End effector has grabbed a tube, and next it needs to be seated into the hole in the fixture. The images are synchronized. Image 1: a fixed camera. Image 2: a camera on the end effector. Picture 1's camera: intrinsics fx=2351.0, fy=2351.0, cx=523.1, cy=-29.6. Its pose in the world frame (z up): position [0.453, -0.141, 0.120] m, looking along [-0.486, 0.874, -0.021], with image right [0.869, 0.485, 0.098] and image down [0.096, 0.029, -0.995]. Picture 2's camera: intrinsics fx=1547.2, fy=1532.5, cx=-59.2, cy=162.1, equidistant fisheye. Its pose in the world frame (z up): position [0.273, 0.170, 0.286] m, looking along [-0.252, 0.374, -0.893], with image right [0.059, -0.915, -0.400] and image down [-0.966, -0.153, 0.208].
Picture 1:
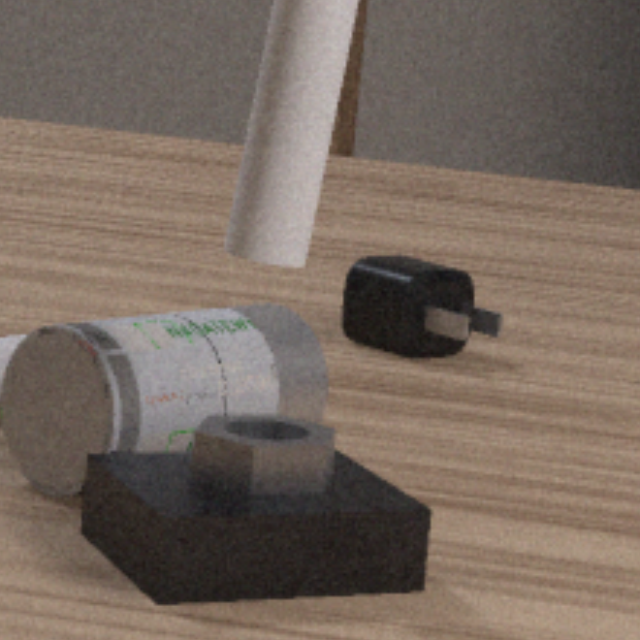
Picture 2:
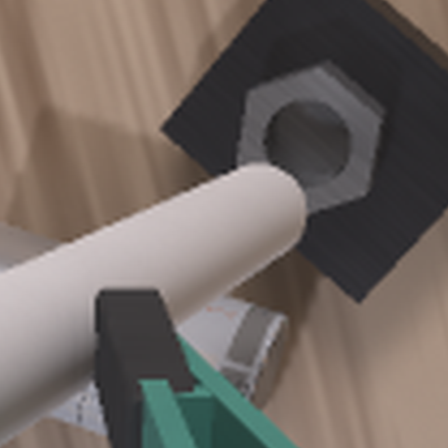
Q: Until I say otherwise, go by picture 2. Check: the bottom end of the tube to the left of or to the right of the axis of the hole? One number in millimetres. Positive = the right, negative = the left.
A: -1.7
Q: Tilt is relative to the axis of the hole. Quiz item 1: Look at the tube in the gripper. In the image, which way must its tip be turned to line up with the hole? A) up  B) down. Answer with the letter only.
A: A
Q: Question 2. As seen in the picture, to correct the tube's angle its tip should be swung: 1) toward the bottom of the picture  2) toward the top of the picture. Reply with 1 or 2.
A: 2
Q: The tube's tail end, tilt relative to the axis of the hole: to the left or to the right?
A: Left
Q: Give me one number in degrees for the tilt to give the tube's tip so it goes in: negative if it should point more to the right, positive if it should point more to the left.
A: +3°
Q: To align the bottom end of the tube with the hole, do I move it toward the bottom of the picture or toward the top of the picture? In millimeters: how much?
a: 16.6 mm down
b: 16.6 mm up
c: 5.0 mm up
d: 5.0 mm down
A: c
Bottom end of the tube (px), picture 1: (264, 257)
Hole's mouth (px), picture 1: (266, 429)
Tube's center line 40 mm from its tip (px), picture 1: (308, 42)
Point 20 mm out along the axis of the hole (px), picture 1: (277, 320)
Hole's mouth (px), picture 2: (307, 143)
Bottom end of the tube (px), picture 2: (260, 211)
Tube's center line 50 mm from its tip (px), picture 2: (157, 269)
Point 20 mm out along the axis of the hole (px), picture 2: (285, 167)
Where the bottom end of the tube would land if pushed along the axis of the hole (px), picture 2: (296, 170)
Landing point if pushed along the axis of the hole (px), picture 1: (248, 423)
